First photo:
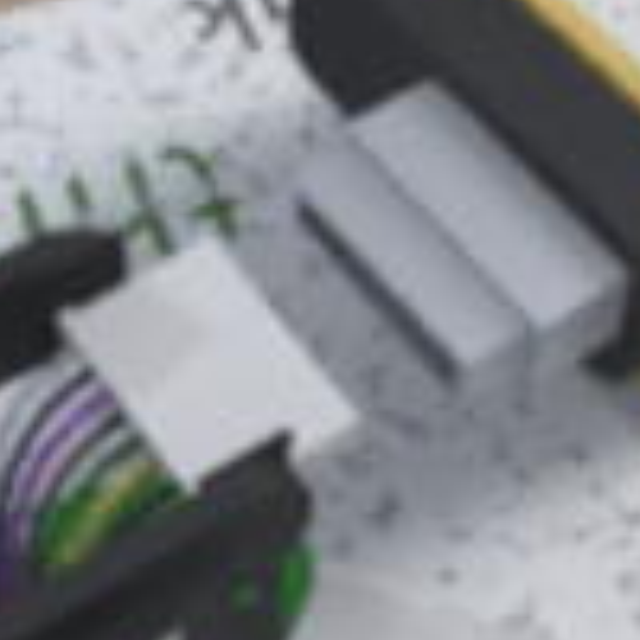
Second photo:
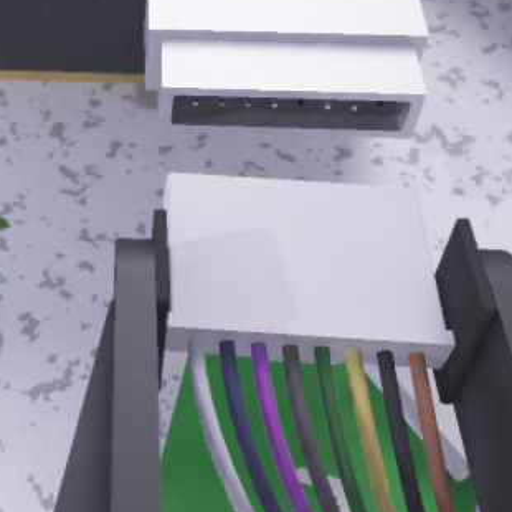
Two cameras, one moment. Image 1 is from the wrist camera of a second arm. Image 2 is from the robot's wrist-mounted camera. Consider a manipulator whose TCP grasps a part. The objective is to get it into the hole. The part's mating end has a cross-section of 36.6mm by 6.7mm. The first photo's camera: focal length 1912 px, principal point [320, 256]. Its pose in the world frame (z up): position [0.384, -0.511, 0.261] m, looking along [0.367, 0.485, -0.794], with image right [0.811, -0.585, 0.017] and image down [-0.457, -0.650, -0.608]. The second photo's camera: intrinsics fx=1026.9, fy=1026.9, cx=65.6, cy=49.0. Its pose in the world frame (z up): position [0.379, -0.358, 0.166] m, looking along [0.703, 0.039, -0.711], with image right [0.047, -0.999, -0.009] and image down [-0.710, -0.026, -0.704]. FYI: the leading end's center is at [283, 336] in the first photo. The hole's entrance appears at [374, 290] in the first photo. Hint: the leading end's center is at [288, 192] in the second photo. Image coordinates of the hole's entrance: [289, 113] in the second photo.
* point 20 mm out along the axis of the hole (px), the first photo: [258, 357]
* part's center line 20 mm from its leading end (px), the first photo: [162, 408]
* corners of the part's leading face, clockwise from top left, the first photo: [209, 234], [361, 418], [359, 442], [211, 259]
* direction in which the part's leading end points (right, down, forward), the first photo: [0.81, -0.48, 0.33]
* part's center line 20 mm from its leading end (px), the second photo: [301, 315]
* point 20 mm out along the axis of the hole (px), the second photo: [303, 217]
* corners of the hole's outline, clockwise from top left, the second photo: [173, 94], [412, 101], [402, 131], [170, 124]
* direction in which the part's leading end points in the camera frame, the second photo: [0.05, -0.74, 0.67]
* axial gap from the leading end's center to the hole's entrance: 15 mm
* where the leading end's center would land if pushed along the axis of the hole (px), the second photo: [278, 116]
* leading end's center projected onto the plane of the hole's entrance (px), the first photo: [368, 287]
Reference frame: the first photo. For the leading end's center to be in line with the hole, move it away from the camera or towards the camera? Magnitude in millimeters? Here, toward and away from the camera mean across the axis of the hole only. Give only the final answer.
towards, 2 mm
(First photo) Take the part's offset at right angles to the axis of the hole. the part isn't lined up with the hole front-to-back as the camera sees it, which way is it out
back, away from the camera
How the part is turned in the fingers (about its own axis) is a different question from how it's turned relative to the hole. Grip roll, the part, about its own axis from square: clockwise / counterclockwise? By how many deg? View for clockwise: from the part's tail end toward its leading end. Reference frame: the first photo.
clockwise, 3°
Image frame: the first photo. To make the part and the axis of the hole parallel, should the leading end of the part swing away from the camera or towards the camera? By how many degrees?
away, 3°
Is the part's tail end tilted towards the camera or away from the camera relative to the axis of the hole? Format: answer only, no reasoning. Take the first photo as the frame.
away
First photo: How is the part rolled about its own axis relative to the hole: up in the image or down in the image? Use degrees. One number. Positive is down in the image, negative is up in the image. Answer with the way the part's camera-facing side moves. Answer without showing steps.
3
